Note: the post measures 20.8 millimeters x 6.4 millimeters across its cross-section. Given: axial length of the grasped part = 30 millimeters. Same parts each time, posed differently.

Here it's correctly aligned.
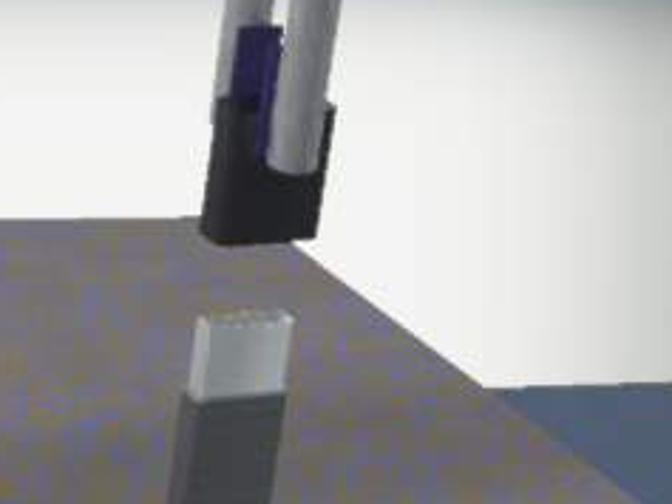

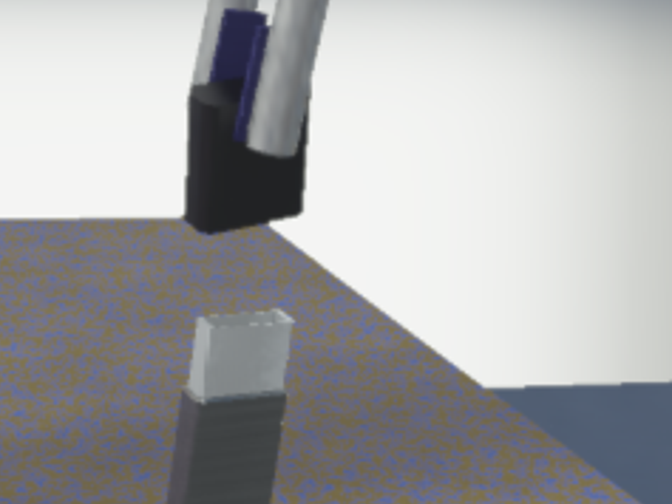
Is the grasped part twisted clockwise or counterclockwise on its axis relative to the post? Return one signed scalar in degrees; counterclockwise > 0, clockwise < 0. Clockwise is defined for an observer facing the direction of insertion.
0
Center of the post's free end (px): [245, 319]
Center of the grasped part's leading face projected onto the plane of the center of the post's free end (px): [230, 312]

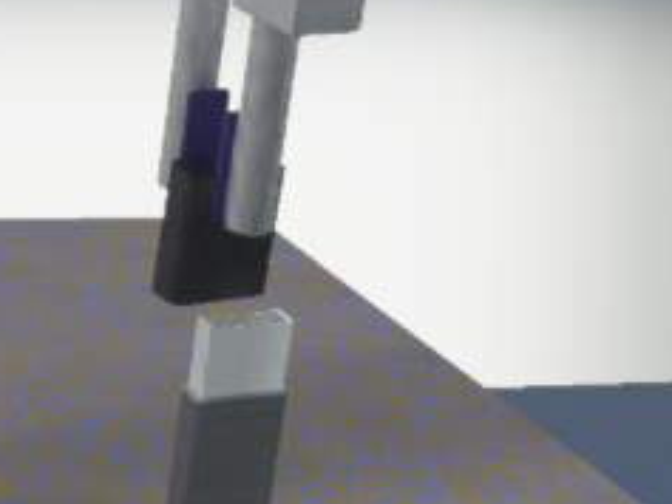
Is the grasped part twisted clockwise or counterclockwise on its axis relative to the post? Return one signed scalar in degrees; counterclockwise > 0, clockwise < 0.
7
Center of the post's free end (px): [245, 319]
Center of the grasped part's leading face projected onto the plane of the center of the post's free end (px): [207, 297]

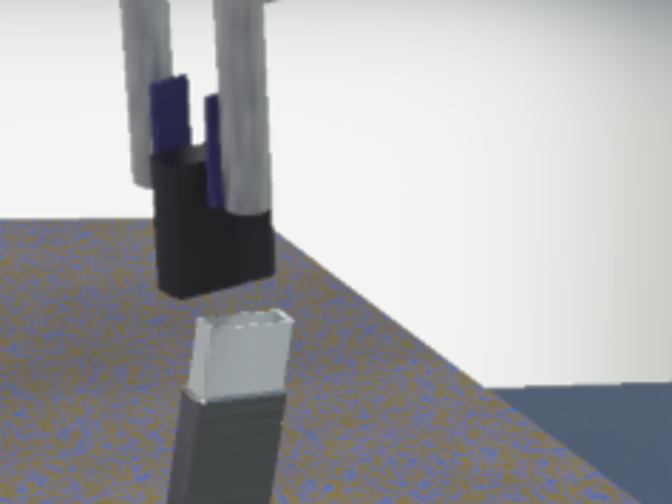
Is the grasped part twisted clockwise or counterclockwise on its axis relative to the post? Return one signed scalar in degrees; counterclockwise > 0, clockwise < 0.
2
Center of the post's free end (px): [245, 319]
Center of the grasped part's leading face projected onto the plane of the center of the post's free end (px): [213, 310]

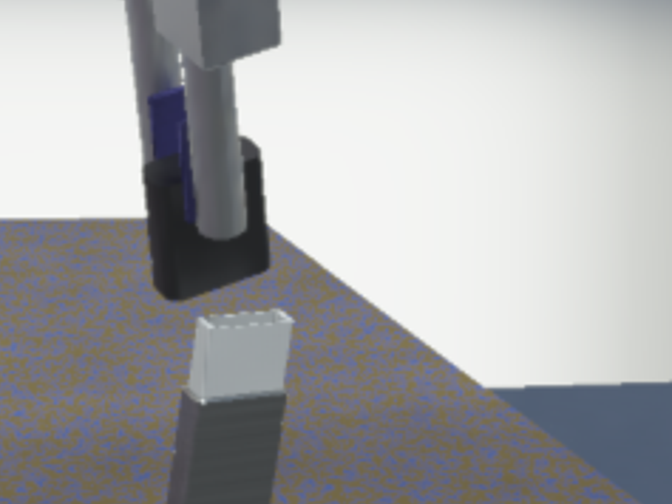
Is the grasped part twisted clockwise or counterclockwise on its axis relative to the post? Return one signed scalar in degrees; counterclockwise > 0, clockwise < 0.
-1
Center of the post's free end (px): [245, 319]
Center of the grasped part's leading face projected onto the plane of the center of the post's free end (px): [210, 291]

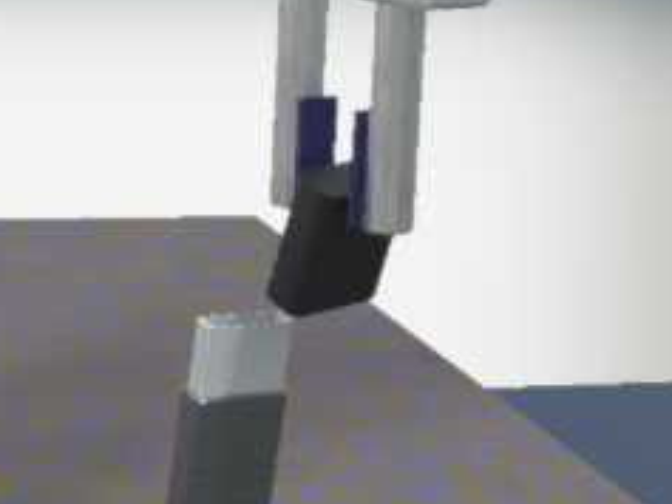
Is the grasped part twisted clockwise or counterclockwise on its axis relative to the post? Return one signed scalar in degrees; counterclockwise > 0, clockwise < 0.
12
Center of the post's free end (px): [245, 319]
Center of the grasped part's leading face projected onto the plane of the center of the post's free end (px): [314, 336]

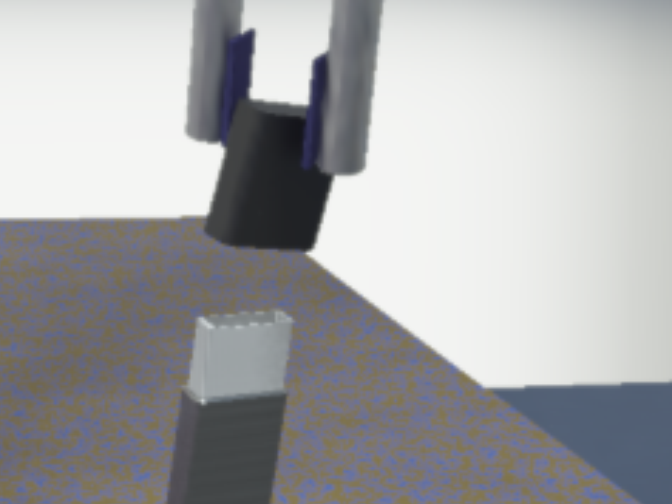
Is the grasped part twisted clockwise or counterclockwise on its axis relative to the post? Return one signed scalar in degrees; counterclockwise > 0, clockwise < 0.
6
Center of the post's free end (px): [245, 319]
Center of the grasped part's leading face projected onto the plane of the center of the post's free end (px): [248, 313]

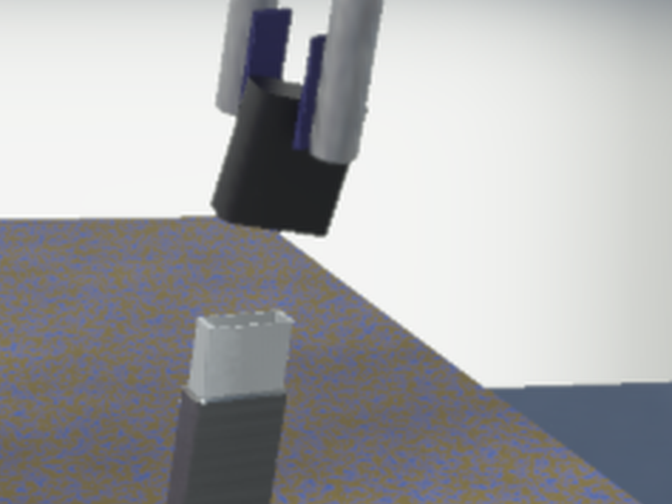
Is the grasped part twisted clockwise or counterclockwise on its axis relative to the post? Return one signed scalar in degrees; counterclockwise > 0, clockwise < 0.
-11
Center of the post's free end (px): [245, 319]
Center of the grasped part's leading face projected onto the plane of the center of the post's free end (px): [254, 319]
